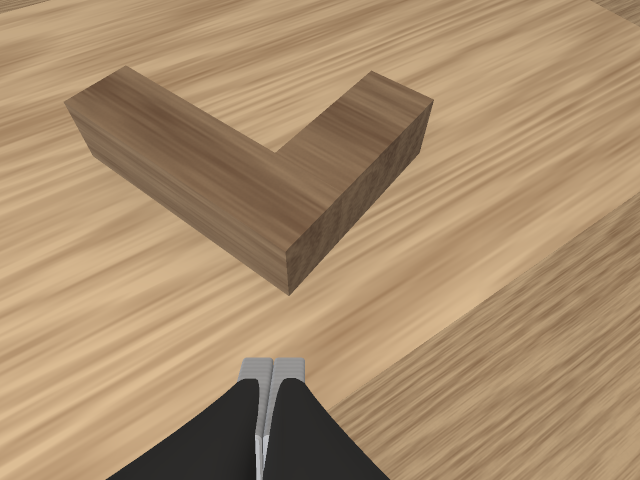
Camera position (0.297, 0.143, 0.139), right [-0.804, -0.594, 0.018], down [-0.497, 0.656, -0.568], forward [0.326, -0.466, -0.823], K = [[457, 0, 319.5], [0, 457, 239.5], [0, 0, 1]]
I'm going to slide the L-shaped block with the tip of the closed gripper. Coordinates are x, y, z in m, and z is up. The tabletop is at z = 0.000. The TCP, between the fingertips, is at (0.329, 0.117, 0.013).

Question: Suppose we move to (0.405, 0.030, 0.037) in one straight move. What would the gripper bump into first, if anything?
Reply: The L-shaped block

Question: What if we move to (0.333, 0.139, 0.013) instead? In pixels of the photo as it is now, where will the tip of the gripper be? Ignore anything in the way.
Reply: (209, 439)
